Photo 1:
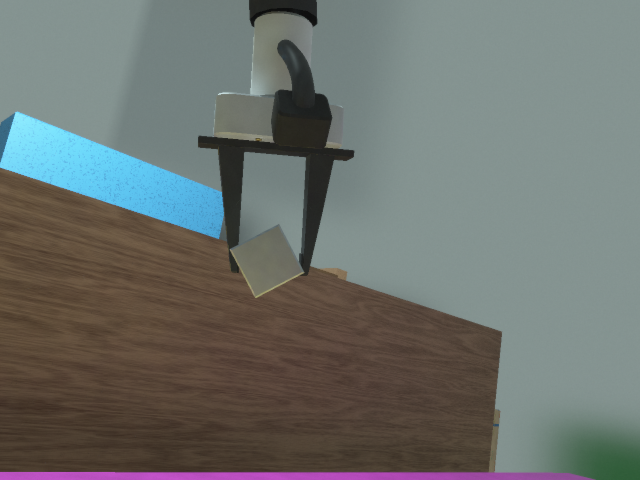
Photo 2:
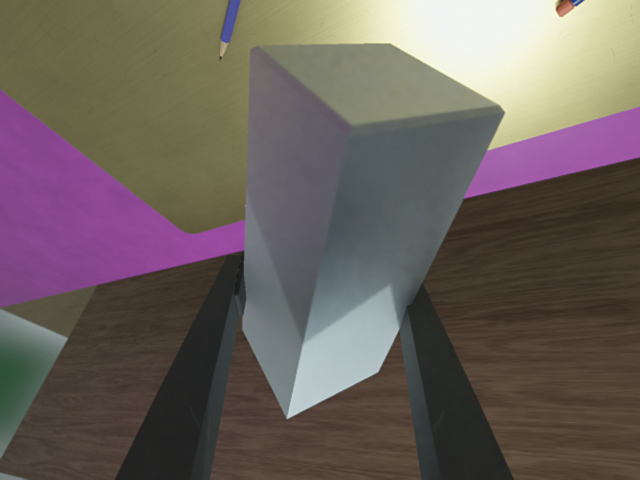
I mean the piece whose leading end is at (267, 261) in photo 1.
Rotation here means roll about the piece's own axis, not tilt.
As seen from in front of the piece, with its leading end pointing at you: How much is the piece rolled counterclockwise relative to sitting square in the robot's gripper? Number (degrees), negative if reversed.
+31
